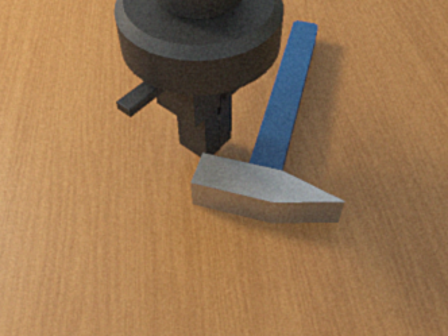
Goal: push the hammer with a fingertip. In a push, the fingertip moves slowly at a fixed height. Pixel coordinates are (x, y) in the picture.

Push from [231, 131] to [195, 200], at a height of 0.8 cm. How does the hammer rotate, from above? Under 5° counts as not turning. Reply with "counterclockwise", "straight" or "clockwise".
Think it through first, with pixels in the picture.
In the picture, it goes mostly down.
The center of mass is at [257, 179].
The push's line passes left of the center of mass.
Pushing down, left of the center of mass, turns it counterclockwise.
Answer: counterclockwise
